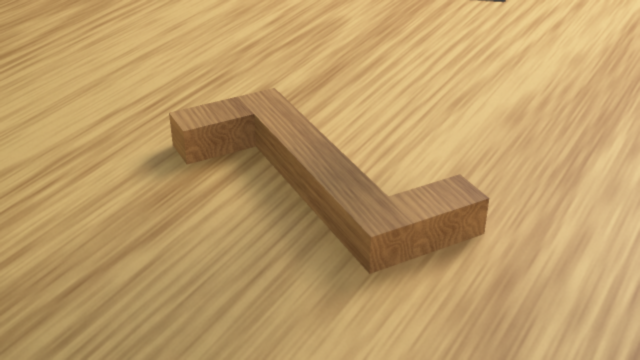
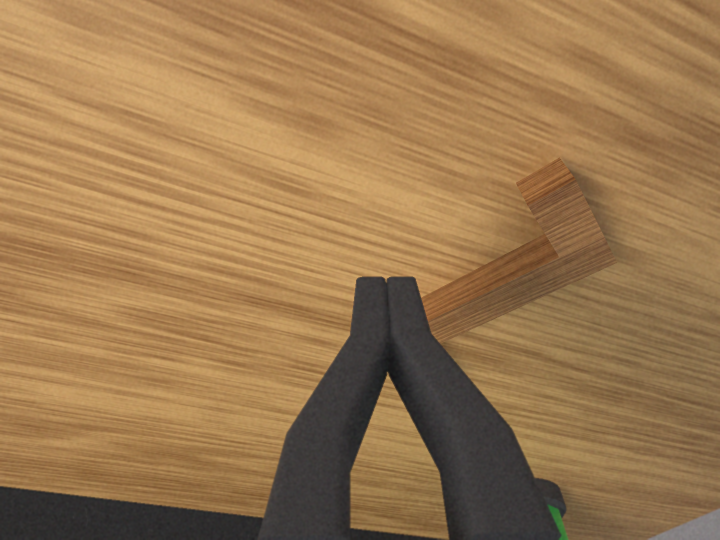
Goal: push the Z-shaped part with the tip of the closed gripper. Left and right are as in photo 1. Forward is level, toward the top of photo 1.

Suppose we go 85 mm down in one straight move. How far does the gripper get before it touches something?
About 78 mm
